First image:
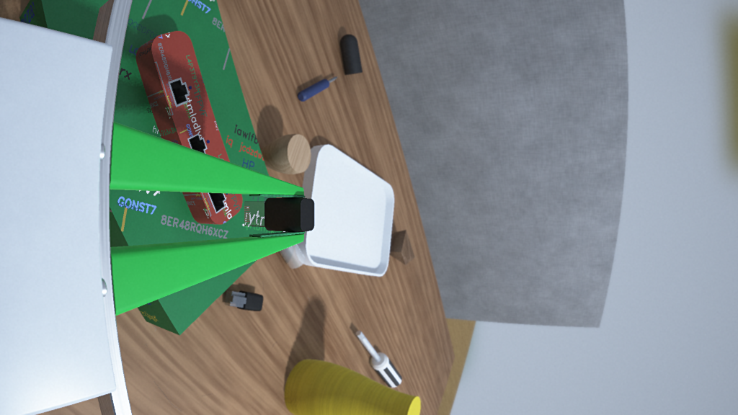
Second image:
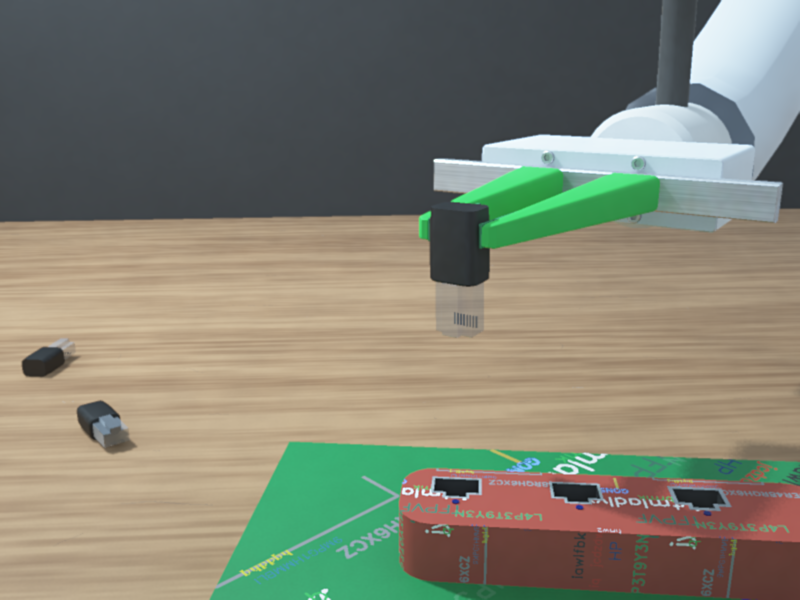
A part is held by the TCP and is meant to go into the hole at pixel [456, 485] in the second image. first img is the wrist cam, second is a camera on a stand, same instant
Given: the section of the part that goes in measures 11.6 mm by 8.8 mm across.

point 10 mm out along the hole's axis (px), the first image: (228, 199)
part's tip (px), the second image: (459, 331)
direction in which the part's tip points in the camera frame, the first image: [-0.90, -0.01, 0.44]
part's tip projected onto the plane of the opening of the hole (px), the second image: (457, 458)
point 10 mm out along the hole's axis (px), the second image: (457, 452)
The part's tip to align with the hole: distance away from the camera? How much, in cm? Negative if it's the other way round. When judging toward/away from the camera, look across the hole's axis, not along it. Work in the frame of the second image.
-1.54
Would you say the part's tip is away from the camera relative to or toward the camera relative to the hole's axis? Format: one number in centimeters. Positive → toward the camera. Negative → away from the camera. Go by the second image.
-1.54
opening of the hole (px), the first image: (216, 199)
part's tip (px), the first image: (248, 213)
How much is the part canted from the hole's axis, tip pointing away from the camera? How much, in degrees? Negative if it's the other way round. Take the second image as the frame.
1
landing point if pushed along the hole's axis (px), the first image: (198, 212)
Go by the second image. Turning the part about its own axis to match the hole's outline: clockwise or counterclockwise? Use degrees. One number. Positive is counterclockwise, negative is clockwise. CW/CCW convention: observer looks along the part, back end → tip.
29
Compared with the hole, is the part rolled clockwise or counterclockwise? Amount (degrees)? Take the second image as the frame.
clockwise, 29°
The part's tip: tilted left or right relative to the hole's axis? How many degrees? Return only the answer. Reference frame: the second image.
right, 1°
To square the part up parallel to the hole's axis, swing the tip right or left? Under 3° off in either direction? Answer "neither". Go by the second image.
neither
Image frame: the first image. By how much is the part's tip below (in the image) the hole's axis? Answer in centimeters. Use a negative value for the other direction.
0.74
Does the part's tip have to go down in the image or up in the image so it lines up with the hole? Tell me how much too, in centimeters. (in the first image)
up, 0.74 cm
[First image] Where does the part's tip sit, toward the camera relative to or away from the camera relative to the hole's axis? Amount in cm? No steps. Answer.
toward, 1.35 cm
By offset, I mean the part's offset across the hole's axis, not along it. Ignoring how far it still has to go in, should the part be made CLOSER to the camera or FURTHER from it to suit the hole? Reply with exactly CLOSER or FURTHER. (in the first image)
FURTHER
